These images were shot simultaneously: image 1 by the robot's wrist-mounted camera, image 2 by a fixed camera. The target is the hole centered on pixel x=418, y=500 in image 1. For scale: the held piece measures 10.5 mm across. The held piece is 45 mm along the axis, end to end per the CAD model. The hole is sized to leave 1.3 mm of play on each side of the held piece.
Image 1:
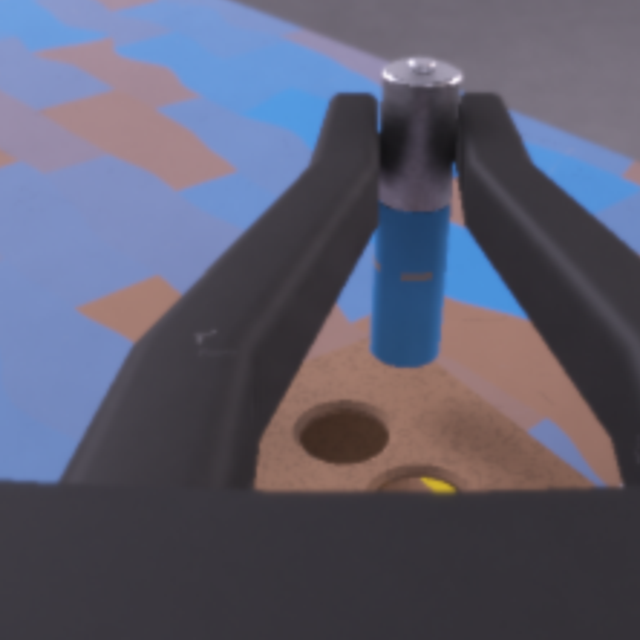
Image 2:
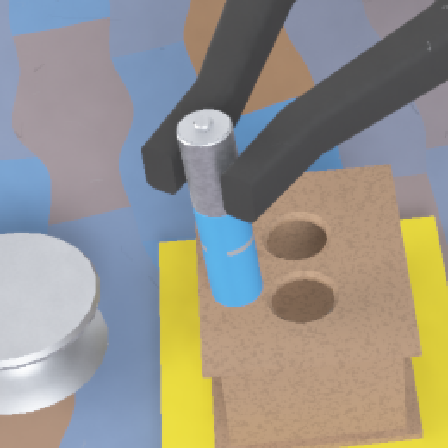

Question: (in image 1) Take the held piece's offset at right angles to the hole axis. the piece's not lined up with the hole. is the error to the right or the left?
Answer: to the left
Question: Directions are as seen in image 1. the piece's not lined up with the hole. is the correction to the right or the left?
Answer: to the right
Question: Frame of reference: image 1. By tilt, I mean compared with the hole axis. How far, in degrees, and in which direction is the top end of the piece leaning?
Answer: 2° to the right
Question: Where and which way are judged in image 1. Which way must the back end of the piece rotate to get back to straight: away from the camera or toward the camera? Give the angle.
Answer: Toward the camera, 2°
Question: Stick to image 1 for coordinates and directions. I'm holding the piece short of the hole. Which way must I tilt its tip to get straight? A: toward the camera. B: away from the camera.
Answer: B
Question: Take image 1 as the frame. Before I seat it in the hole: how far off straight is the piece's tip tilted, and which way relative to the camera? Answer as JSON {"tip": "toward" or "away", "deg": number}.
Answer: {"tip": "toward", "deg": 2}
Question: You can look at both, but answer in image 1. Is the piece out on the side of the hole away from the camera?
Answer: Yes
